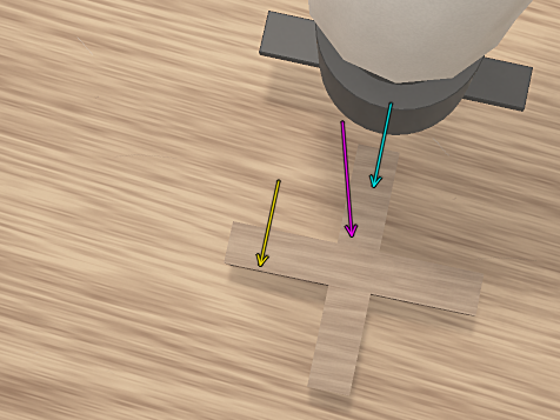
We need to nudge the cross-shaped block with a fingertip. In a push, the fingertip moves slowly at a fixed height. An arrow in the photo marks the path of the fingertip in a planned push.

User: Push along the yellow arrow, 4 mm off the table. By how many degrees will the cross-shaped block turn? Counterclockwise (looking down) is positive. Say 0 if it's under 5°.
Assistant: 16

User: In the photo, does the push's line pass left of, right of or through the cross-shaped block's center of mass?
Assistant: Left of it
